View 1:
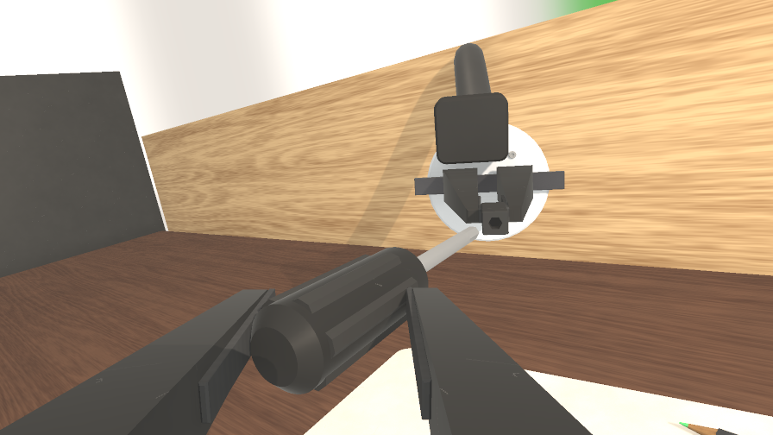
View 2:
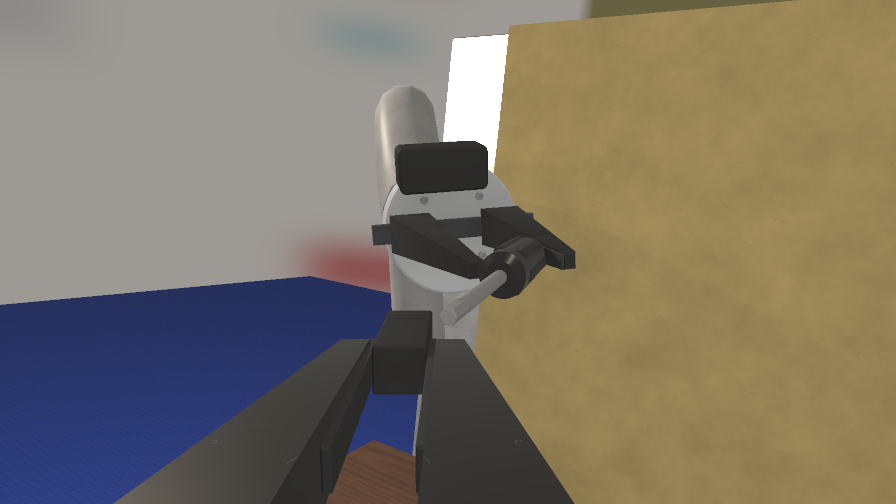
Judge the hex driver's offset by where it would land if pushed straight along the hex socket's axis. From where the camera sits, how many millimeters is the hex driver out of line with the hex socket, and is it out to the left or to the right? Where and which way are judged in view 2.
8 mm, to the right
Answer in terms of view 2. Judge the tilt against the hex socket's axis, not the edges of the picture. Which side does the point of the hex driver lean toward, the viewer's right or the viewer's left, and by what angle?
The viewer's left, 19°
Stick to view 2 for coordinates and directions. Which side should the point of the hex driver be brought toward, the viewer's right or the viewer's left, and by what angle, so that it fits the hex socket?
The viewer's right, 19°
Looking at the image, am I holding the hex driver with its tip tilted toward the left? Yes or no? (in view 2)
Yes
